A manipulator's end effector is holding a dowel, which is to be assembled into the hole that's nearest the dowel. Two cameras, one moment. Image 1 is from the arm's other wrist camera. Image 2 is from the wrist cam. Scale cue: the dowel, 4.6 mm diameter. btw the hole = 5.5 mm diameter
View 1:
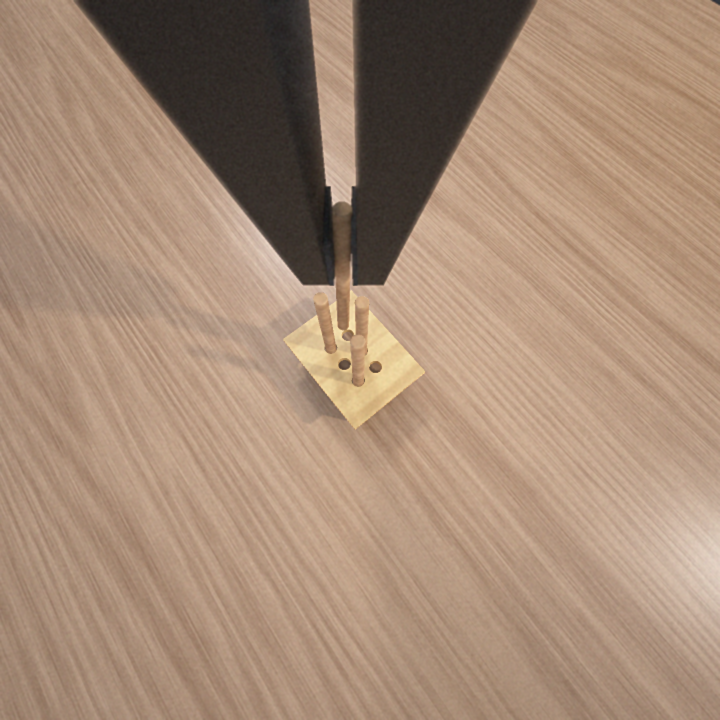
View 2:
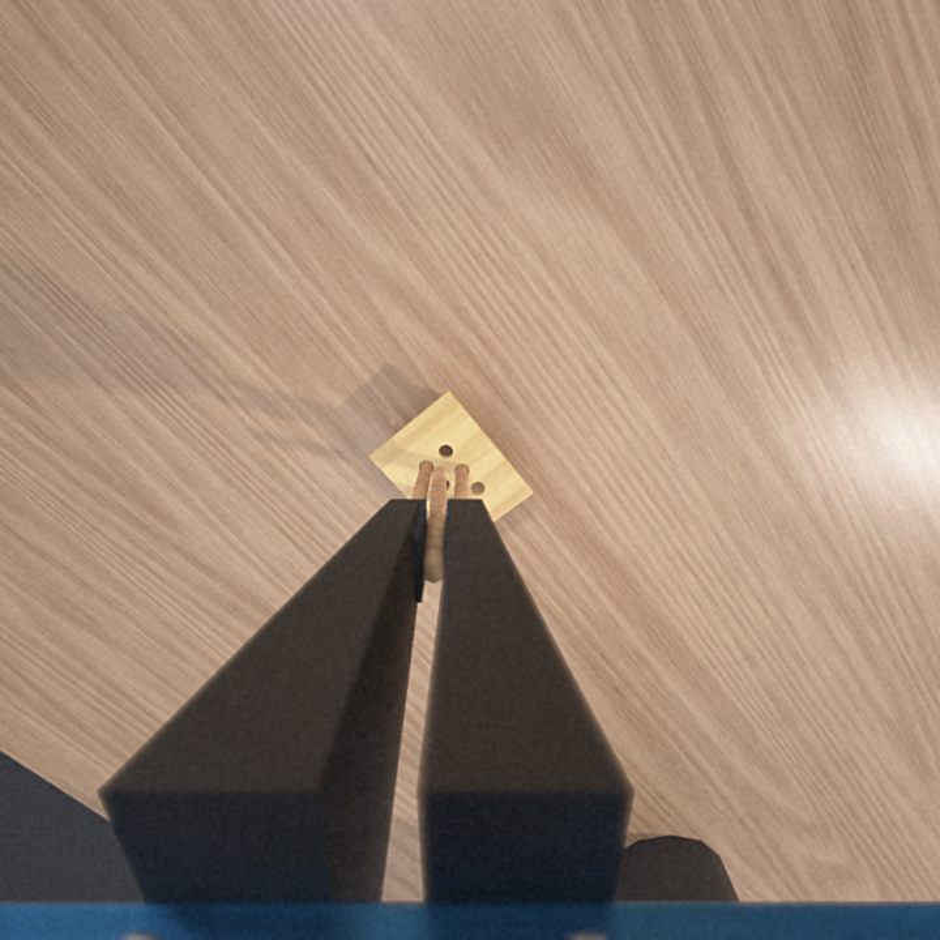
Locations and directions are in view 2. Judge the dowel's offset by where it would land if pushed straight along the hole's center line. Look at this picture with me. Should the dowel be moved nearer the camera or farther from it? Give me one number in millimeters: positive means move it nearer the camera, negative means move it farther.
+2.2 mm
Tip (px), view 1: [343, 325]
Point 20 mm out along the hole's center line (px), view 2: [442, 471]
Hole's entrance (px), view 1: [347, 335]
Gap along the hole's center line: 14.8 mm
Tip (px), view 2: [439, 471]
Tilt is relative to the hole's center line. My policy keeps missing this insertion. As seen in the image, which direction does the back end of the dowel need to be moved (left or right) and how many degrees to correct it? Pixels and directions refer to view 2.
Left, 2 degrees
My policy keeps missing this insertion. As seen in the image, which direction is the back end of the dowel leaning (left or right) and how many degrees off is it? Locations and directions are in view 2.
Right, 2 degrees
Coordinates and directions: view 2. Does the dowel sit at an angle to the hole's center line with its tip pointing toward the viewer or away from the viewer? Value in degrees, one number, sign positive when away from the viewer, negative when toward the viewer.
1
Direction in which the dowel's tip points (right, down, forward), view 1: [-0.04, 0.34, 0.94]
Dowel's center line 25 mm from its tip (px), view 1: [342, 292]
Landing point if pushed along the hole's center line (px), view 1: [344, 339]
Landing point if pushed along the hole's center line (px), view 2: [442, 457]
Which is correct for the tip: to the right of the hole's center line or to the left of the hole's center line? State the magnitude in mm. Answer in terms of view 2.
1.0 mm left
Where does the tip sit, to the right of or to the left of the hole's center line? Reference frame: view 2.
Left
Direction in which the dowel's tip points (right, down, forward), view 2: [-0.04, -0.34, 0.94]
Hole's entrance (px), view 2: [445, 451]
